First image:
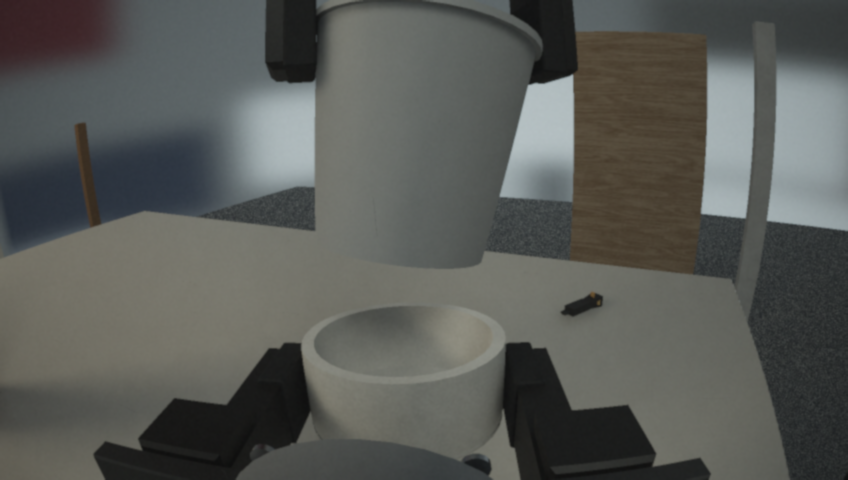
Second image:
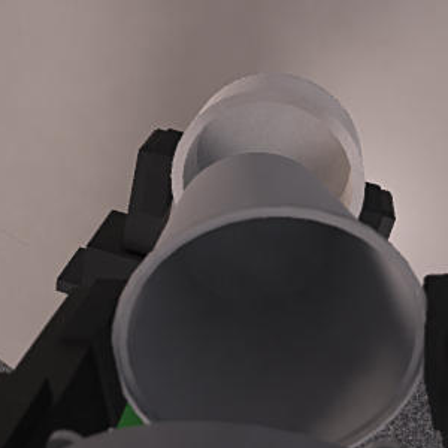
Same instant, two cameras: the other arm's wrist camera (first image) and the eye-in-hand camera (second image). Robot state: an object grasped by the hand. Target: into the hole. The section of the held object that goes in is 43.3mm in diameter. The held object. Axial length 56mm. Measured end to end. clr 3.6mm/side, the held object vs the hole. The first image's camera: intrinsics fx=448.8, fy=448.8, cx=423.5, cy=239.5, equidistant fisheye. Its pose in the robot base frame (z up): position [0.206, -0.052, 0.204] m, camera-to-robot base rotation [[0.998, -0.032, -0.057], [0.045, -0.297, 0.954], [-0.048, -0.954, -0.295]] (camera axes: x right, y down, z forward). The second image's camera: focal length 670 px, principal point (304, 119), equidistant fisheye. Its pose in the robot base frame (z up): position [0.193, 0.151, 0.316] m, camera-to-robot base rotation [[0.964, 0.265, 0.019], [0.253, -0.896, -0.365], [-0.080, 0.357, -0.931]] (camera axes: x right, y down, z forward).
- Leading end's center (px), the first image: (399, 248)
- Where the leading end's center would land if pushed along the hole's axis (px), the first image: (403, 339)
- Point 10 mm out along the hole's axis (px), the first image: (401, 301)
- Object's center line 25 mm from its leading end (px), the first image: (411, 152)
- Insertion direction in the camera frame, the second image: [0.04, -0.26, 0.97]
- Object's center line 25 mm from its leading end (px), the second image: (262, 276)
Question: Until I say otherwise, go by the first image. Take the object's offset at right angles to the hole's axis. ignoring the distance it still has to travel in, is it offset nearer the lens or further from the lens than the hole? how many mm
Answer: nearer the lens, 3.2 mm
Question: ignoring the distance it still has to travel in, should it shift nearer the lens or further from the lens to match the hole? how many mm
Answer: further from the lens, 3.2 mm
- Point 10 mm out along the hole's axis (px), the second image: (263, 198)
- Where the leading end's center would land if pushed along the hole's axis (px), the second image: (265, 195)
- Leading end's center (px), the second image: (256, 231)
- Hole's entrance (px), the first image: (403, 335)
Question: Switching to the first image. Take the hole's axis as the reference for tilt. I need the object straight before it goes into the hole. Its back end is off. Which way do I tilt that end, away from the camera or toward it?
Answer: Toward the camera.
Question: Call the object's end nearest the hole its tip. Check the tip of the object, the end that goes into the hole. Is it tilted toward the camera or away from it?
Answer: Toward the camera
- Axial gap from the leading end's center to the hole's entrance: 25.7 mm
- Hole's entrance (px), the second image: (266, 185)
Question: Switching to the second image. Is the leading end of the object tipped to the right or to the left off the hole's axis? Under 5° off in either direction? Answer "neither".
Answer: Left
